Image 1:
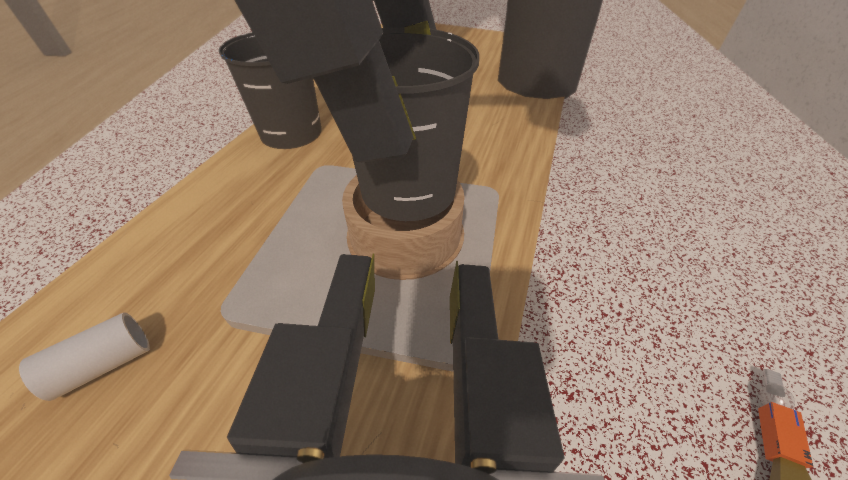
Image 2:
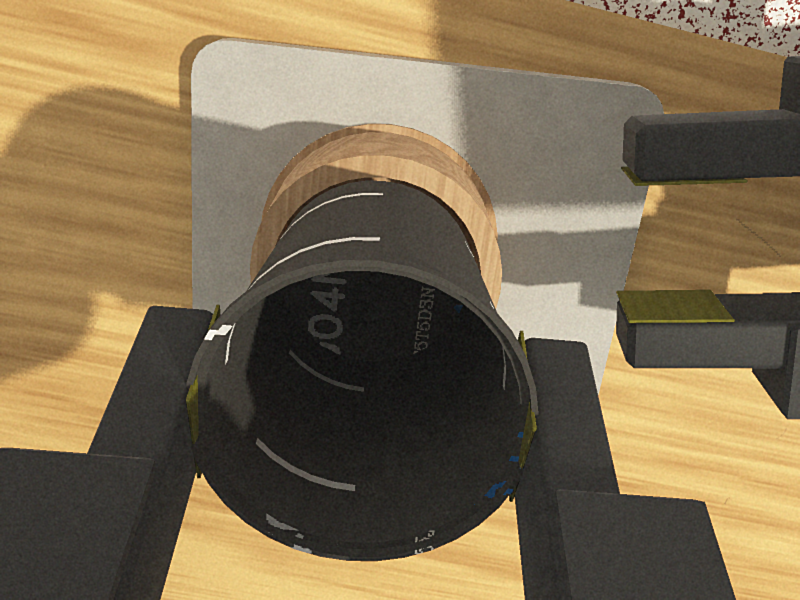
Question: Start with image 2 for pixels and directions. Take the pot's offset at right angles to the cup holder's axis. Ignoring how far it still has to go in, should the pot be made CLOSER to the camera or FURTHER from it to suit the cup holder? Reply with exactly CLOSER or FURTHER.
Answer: FURTHER
